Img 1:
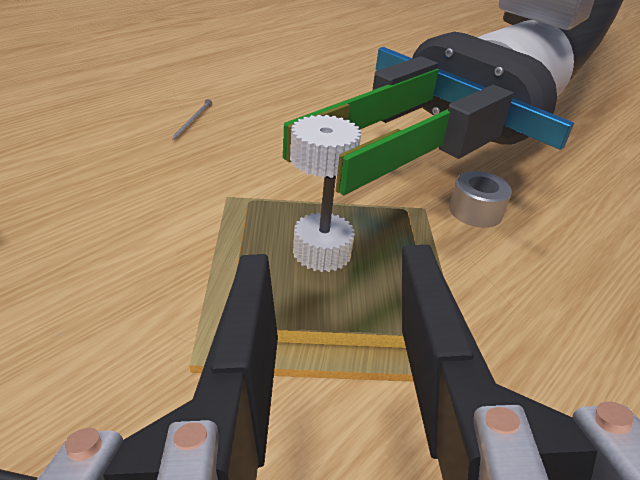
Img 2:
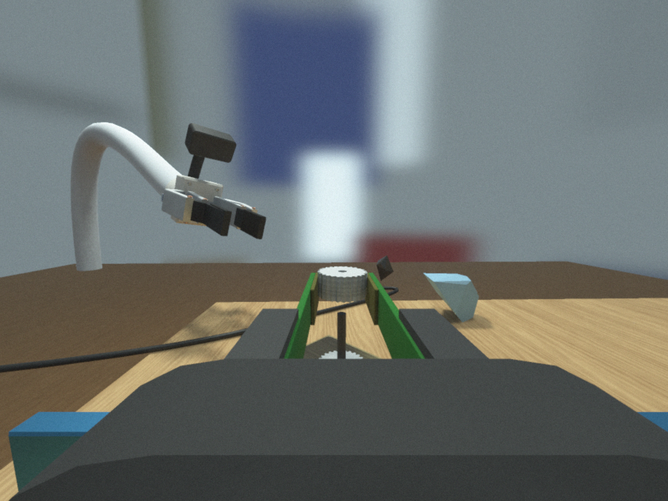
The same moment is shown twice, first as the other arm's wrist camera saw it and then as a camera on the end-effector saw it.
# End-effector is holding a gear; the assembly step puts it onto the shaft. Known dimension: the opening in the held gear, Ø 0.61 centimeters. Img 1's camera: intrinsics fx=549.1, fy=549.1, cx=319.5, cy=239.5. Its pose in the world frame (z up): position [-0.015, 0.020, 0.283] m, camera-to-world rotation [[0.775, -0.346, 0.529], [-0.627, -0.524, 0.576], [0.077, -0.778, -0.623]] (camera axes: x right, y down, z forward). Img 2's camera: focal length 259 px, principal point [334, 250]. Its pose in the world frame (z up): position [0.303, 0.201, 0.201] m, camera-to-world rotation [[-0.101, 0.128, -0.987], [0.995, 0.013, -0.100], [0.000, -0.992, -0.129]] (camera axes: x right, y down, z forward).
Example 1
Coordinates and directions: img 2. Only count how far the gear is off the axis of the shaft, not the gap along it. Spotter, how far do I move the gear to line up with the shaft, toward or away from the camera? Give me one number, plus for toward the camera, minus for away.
+5 mm

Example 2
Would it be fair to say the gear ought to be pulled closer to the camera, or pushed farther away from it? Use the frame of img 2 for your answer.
pulled
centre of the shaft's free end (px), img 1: [330, 175]
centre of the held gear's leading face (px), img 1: [323, 160]
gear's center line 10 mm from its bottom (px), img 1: [325, 141]
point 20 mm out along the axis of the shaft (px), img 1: [333, 139]
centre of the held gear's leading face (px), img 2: [341, 294]
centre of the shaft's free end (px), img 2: [341, 313]
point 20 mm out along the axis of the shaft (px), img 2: [341, 282]
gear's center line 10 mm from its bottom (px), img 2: [342, 279]
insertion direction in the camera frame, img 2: [0.00, 0.99, 0.13]
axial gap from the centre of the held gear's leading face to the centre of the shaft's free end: 11 mm
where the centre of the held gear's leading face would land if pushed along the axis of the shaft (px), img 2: [341, 310]
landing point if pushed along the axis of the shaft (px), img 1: [322, 179]

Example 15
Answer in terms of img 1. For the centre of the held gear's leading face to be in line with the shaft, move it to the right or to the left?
right

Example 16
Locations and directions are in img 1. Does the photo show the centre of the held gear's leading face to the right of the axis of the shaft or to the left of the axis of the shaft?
left
